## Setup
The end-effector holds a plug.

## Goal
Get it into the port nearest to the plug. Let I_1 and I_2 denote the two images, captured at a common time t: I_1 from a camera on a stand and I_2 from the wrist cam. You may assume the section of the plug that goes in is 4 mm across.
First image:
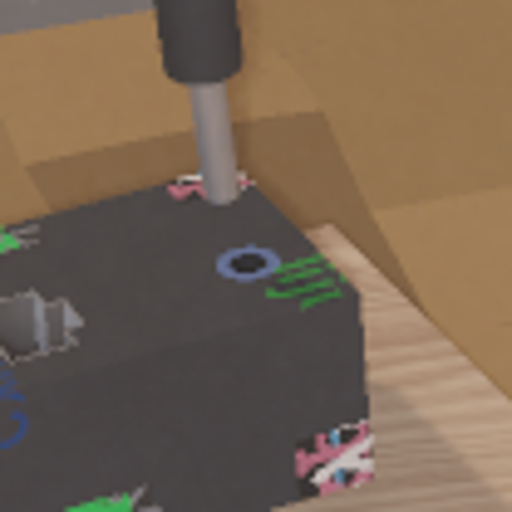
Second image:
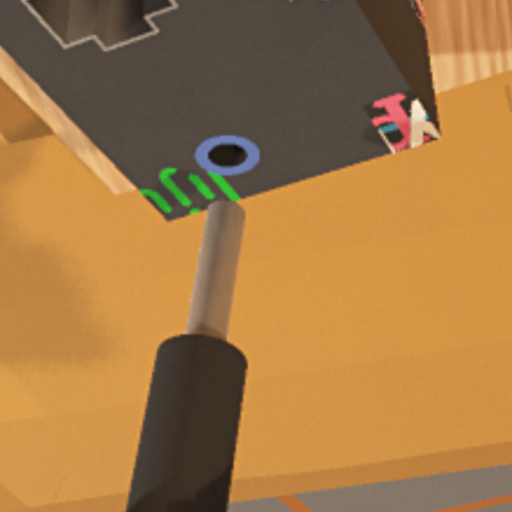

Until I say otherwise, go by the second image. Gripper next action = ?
Tilt the plug's rear end 8° right, pivoting on its tip. Shift the plug 2.2 mm to the far side. Then push it straight in.

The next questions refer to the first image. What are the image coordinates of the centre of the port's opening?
(248, 263)

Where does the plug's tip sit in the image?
(222, 196)

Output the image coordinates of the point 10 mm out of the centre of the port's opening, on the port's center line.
(241, 184)

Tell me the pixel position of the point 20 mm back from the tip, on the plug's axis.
(201, 47)

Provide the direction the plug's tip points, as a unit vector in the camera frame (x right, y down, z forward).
[0.13, 0.85, 0.51]

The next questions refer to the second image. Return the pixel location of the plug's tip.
(227, 207)

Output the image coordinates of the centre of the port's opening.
(227, 155)

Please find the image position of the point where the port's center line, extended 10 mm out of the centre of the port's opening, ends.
(228, 231)

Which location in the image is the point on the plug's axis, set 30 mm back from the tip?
(182, 478)

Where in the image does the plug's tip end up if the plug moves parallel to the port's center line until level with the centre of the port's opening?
(227, 142)

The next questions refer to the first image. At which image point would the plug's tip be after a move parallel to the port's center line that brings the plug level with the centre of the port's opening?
(228, 264)

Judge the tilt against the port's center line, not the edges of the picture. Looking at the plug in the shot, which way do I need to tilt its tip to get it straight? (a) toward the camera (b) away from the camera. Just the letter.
a
